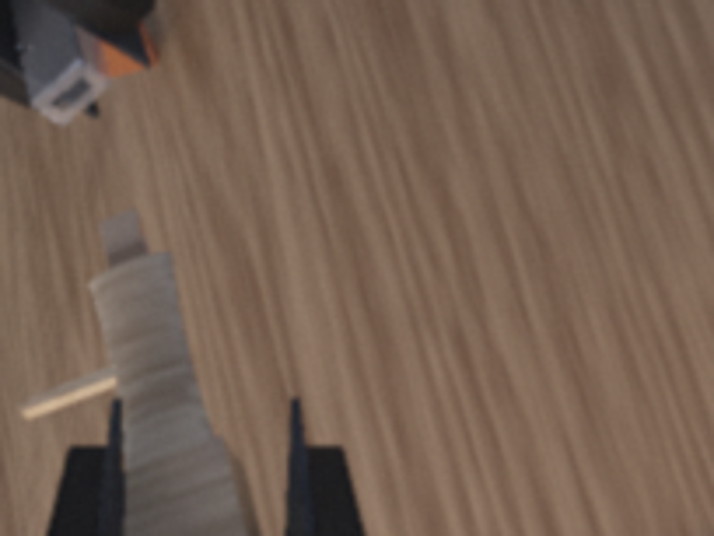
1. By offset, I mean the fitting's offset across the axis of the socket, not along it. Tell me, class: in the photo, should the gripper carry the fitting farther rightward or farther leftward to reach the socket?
It should carry it farther leftward.
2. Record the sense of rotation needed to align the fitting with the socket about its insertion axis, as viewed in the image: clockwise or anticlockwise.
anticlockwise
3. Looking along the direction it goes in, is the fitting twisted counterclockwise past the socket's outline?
No.
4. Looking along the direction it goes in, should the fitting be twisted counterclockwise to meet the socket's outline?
Yes.
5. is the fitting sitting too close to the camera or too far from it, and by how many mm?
too far from the camera, 8 mm
